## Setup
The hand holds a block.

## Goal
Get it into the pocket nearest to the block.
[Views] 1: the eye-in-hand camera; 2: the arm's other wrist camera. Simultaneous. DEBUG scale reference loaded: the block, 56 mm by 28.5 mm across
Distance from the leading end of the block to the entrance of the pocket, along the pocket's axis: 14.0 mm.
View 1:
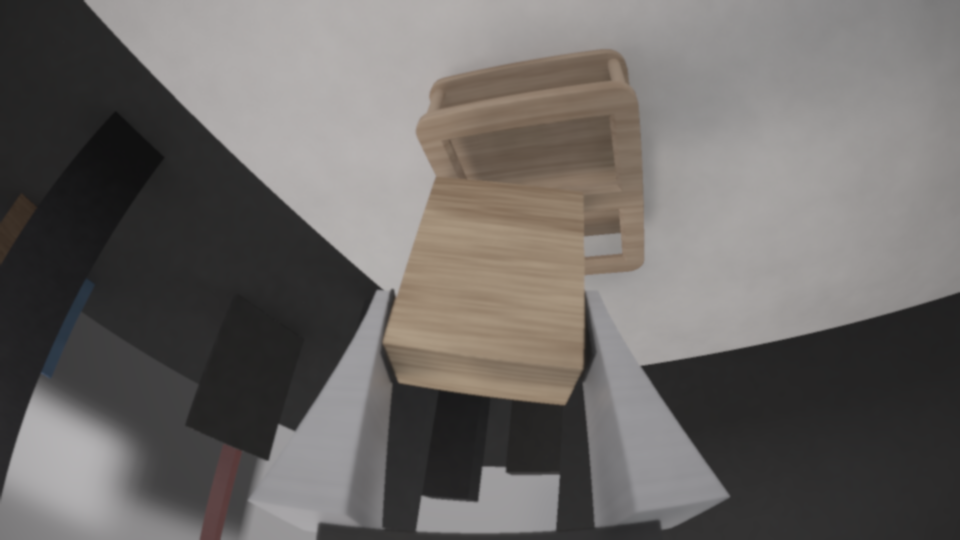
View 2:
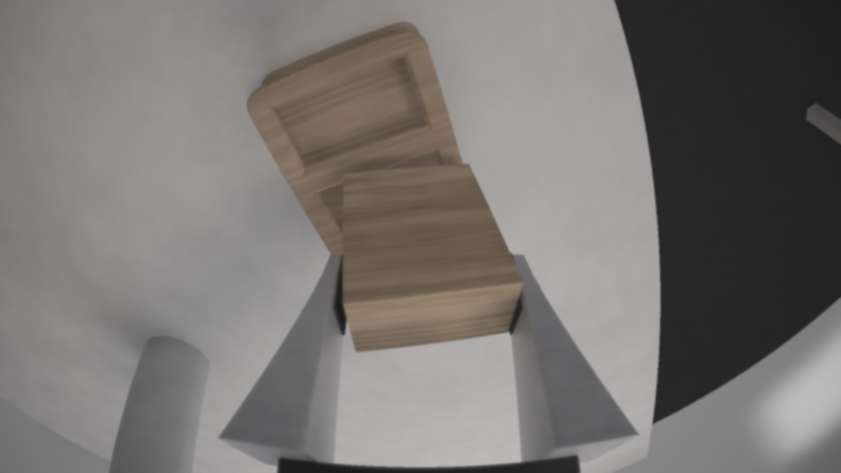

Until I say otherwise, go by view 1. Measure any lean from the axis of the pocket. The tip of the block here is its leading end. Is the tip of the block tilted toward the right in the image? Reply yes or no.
yes

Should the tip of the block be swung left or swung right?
It should be swung left.

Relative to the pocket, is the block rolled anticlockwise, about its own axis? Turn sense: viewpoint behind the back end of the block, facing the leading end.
No

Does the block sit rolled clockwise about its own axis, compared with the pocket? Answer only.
Yes

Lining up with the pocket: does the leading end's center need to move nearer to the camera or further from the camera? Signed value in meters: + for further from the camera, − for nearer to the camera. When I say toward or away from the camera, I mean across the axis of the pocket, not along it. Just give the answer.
-0.0127

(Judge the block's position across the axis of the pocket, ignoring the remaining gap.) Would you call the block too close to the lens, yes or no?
No

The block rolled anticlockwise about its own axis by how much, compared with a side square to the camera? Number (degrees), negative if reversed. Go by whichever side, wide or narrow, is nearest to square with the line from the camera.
4

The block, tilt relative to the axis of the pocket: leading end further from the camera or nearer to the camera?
Further

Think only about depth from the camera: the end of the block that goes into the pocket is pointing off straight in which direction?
Away from the camera
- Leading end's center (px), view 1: (507, 210)
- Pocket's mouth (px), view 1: (535, 165)
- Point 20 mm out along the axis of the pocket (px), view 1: (534, 200)
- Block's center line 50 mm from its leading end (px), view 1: (490, 317)
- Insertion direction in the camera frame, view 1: [0.11, -0.81, 0.58]
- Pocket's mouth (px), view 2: (386, 201)
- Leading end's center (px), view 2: (408, 194)
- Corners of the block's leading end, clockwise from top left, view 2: (343, 173), (468, 163), (464, 212), (351, 223)
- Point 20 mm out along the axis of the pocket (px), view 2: (388, 225)
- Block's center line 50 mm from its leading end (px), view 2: (424, 273)
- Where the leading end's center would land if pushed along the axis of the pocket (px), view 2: (405, 178)
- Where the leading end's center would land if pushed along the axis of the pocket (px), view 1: (509, 186)

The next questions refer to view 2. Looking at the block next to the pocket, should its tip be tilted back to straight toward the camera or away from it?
Its tip should be tilted back away from the camera.

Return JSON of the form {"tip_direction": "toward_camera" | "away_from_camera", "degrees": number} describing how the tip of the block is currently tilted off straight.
{"tip_direction": "toward_camera", "degrees": 2}

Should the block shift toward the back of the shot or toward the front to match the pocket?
Toward the back

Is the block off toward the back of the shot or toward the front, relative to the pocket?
Toward the front
